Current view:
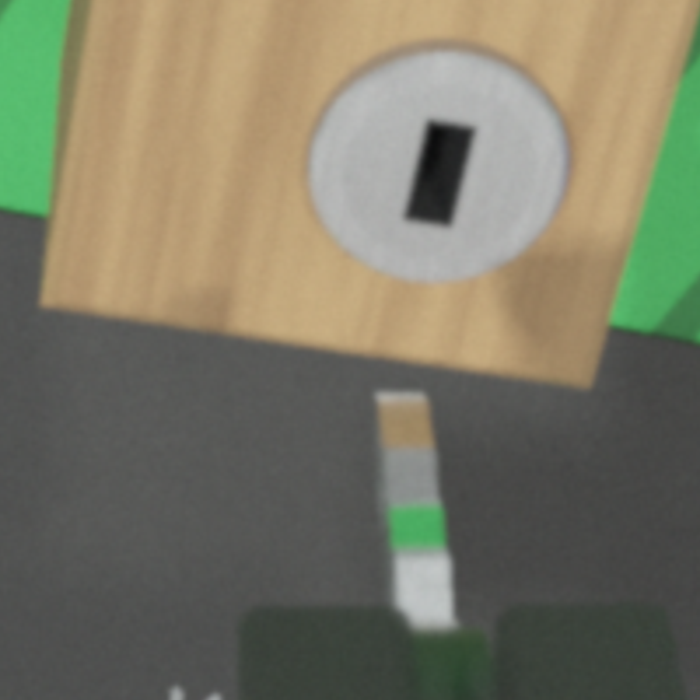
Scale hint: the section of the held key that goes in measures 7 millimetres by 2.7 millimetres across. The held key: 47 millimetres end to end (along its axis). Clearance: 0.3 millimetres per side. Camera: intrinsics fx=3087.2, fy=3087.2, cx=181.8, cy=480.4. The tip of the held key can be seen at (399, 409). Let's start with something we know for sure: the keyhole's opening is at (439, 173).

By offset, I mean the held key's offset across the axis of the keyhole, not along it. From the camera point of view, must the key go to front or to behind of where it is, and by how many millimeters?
To behind, 2.9 mm
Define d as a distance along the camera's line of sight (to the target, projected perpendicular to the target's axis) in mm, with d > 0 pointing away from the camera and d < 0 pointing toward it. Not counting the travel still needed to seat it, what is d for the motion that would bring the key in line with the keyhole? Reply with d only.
2.9
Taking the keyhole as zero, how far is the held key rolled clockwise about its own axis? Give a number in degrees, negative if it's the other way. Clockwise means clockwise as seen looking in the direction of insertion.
-10
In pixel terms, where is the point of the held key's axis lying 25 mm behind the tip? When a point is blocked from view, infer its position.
(427, 672)
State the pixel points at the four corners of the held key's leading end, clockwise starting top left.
(375, 393), (423, 393), (422, 424), (374, 424)
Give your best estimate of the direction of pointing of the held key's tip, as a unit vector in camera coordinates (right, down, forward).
[0.00, -0.55, 0.84]
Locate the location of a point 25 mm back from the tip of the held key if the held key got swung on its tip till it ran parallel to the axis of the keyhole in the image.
(427, 672)
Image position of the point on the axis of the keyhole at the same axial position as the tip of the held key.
(478, 441)
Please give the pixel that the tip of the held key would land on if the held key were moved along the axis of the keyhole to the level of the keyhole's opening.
(370, 144)
